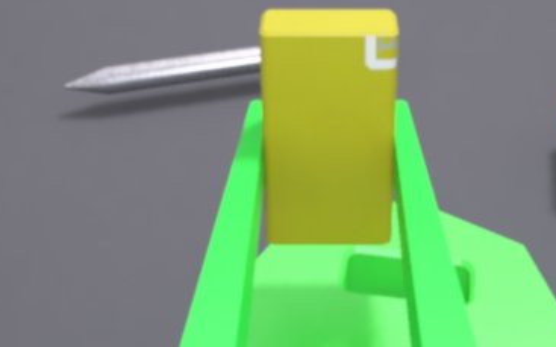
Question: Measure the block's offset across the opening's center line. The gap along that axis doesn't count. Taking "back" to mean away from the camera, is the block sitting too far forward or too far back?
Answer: too far forward
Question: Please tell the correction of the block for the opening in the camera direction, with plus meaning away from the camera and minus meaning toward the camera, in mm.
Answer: +2.2 mm
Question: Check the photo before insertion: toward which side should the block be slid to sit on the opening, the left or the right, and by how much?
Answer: The right, 10.8 mm
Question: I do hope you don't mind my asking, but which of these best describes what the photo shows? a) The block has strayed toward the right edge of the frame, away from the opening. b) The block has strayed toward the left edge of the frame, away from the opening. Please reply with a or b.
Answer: b
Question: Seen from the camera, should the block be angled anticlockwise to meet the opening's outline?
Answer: No
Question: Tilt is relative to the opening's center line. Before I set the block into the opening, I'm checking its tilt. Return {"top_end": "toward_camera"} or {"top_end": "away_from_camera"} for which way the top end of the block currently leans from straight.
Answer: {"top_end": "away_from_camera"}
